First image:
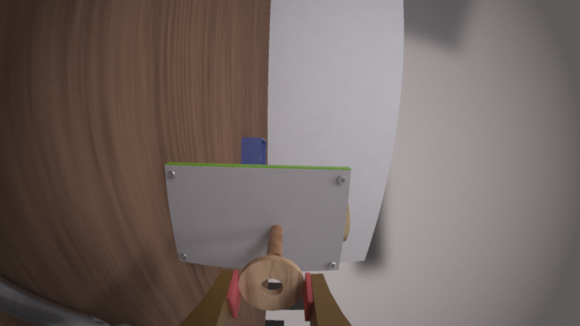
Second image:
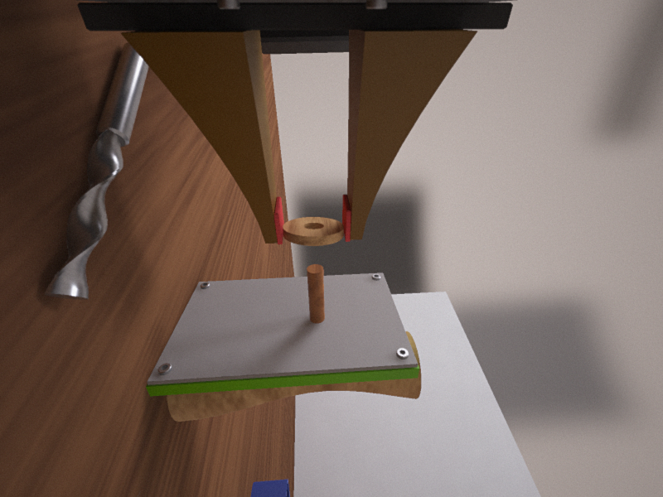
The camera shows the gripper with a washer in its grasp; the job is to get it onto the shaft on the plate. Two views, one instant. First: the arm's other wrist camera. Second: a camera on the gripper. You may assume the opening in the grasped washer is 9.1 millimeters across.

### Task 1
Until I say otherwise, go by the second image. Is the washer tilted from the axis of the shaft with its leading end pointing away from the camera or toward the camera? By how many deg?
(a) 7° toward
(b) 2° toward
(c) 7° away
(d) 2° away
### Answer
a
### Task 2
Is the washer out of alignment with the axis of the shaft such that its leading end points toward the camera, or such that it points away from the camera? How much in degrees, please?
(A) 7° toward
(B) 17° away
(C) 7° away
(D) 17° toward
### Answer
A
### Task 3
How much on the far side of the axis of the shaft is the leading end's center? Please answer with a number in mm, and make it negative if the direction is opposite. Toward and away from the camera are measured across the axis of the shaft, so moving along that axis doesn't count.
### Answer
0
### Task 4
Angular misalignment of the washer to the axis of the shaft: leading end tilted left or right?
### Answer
Left
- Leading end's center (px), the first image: (271, 281)
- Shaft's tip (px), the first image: (273, 258)
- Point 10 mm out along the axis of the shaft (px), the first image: (272, 271)
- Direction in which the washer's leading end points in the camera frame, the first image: [-0.06, -0.06, 1.00]
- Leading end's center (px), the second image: (313, 234)
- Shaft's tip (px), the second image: (315, 268)
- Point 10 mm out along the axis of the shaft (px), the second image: (314, 250)
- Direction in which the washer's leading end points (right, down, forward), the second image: [-0.02, 0.92, 0.39]
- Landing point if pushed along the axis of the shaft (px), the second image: (315, 268)
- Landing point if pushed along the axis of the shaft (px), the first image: (273, 258)
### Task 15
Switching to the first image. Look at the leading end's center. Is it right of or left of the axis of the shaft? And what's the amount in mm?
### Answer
0 mm
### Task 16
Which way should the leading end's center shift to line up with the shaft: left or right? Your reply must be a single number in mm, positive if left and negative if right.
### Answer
0
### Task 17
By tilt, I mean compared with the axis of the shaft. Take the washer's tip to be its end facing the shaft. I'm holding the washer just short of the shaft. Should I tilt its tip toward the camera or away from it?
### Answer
Toward the camera.
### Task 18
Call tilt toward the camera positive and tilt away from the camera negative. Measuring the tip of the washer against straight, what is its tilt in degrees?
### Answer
-7°
